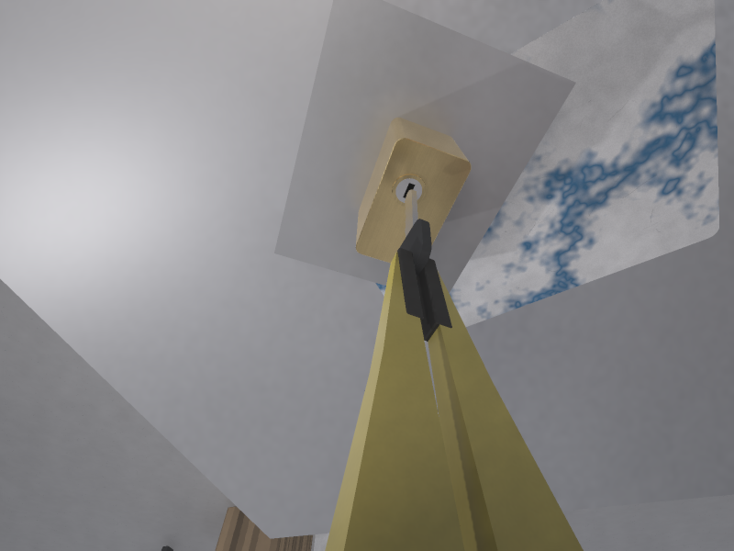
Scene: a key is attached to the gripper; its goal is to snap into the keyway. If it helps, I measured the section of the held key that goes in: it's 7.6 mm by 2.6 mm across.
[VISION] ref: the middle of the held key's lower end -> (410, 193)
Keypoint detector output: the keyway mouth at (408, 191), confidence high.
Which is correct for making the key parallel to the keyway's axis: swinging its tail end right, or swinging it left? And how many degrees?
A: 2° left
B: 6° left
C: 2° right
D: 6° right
D

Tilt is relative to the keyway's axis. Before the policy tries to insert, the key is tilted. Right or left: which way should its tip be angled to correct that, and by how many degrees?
Left, 6 degrees

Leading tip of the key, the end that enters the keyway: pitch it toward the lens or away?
Away

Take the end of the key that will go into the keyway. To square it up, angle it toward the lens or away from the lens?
Away from the lens

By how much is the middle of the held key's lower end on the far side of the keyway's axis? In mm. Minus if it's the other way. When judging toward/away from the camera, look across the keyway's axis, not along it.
-3.6

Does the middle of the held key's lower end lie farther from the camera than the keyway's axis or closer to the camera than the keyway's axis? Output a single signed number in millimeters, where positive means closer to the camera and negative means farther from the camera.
+3.6

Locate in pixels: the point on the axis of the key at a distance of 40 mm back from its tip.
(412, 247)

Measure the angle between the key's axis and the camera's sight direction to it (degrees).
32°

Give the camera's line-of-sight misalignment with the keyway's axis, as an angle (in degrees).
22°

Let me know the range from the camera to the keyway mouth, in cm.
19.2 cm

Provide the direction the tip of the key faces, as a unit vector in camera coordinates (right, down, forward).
[0.08, -0.70, 0.71]
